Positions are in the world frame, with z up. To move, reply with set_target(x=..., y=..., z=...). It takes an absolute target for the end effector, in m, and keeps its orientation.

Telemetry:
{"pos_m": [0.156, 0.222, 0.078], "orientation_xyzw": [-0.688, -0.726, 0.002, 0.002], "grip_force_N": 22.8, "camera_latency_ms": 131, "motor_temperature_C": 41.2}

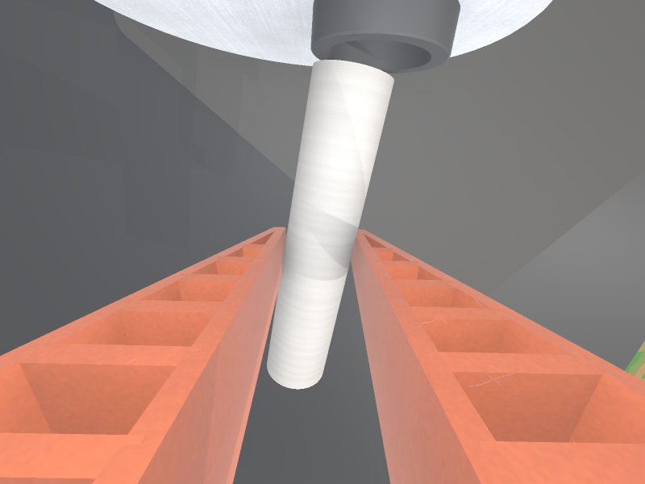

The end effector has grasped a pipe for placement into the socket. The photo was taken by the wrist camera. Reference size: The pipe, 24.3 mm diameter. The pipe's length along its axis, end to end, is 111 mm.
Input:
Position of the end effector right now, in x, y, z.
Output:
[0.156, 0.222, 0.078]
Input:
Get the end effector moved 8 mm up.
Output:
set_target(x=0.156, y=0.222, z=0.086)
